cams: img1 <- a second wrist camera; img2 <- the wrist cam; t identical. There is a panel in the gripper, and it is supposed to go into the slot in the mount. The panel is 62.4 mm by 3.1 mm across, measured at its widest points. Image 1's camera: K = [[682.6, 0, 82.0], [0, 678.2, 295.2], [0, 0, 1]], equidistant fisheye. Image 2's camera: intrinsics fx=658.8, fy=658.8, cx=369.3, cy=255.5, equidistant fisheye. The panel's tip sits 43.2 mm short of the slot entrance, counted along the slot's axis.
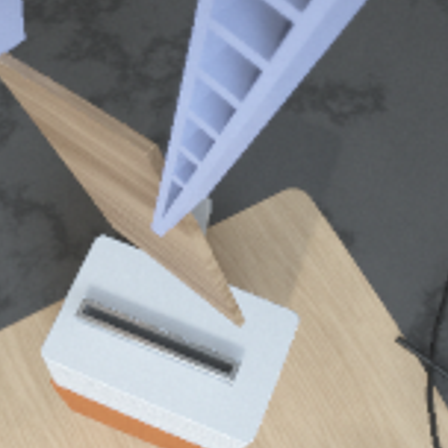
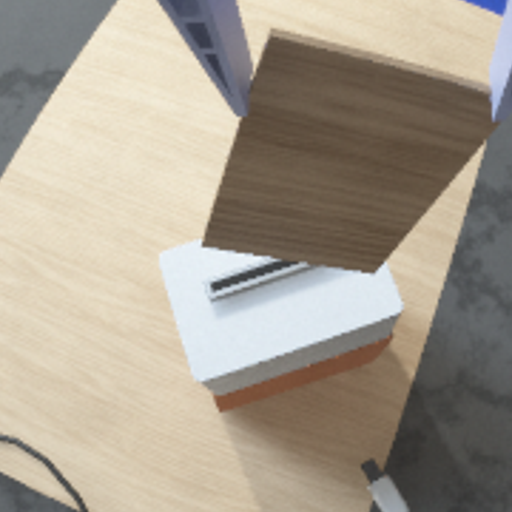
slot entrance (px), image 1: (157, 339)
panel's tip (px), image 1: (175, 271)
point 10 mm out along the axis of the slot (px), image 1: (158, 331)
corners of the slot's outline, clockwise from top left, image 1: (86, 304), (234, 365), (230, 374), (82, 313)
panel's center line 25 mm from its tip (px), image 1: (154, 237)
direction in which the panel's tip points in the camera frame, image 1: [0.38, 0.39, 0.84]
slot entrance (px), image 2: (283, 263)
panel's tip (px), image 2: (290, 257)
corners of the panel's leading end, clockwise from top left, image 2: (201, 239), (374, 267), (374, 274), (200, 247)
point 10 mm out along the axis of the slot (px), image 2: (282, 255)
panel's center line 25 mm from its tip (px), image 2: (310, 221)
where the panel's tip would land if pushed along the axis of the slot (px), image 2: (294, 291)
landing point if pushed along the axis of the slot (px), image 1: (169, 311)

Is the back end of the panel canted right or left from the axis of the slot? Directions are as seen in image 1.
left

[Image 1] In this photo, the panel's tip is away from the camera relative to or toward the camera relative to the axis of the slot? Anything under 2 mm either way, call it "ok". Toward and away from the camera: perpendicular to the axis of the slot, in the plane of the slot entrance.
away

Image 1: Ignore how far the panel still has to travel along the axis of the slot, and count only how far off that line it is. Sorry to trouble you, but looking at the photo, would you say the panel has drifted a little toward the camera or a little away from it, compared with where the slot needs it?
away

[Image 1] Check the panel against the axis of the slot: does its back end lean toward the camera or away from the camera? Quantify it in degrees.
1° away

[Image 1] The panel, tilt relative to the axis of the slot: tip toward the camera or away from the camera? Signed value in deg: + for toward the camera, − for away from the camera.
1

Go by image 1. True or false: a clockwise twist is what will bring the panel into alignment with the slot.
False

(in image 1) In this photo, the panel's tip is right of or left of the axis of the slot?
right

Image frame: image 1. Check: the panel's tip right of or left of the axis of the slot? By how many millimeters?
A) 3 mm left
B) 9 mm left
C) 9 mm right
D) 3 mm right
D
